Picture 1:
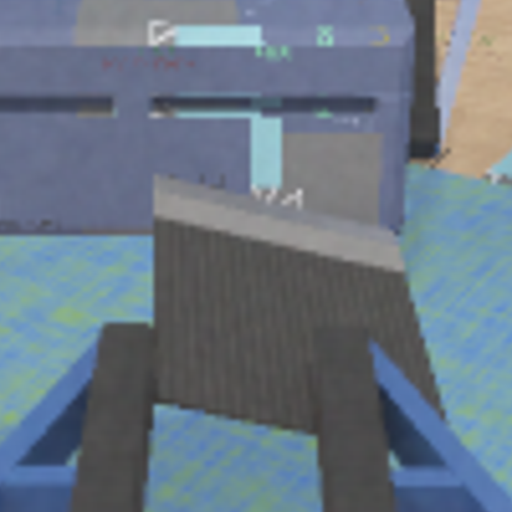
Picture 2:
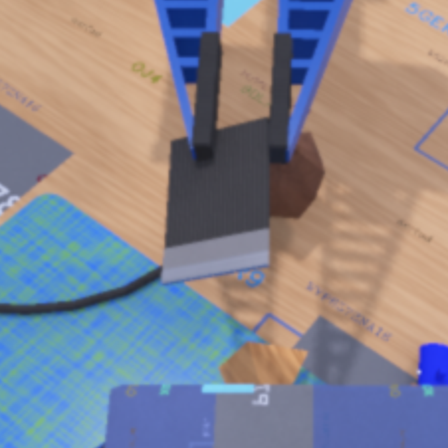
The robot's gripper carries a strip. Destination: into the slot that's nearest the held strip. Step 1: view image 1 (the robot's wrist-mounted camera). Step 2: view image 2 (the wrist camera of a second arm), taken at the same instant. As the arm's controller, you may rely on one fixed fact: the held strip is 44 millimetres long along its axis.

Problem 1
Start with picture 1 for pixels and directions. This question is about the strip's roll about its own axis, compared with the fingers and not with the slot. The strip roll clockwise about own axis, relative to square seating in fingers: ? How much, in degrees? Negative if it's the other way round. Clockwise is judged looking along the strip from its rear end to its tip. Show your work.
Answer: Across its tip, its midline runs from [154, 178] to [391, 233]
Square in the fingers, that would run from [151, 208] to [397, 205]
So it's rolled about 15° clockwise
Answer: 15
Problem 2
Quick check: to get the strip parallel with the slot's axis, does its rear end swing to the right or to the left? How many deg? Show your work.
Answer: Tip at [274, 206]
30 mm back along its center line: [295, 346]
If it were straight, that would be at [287, 335]
The difference has a component of 6.7 px to the right
At about 10.56 px/mm, that's 6.7 / 10.56 = 0.6 mm
Its rear end leans asin(0.6 / 30) = 1° that way, so its tip points to the left
Answer: Left, 1 degree
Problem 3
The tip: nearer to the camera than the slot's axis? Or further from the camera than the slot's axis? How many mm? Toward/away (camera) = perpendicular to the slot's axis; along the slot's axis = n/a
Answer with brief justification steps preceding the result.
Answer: Picture 1: tip at [274, 206], slot at [264, 106]
Picture 2: tip at [214, 275], slot at [207, 397]
Let g be the gap along the axis, d the offset away from picture 1's camera, and s the offset to the right in picture 1
s ≈ 0.0 mm
In picture 1 it looks 11.0 mm out along the axis: 0.35 g + 0.94 d = 11.0
In picture 2 it looks 29.4 mm out along the axis: 0.94 g - 0.34 d - 0.02 s = 29.4
Solving: g = 31.3 mm, d = 0.0 mm
Answer: 0.0 mm
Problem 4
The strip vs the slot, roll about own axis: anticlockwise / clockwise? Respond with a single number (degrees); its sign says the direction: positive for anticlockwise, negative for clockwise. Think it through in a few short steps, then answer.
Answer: Across its tip, its midline runs from [154, 178] to [391, 233]
Matched to the slot, that would run from [151, 207] to [397, 205]
So it's rolled about 15° clockwise
Answer: -15
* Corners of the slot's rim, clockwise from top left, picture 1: [151, 97], [378, 98], [377, 116], [151, 115]
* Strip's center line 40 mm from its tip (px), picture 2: [218, 142]
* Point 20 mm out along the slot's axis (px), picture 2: [212, 317]
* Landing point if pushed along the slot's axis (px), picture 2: [207, 397]
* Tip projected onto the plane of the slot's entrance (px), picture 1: [264, 107]
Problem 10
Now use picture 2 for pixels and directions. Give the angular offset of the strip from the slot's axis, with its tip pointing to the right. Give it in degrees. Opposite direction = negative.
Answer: 1
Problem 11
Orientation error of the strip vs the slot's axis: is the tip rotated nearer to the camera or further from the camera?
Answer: Nearer
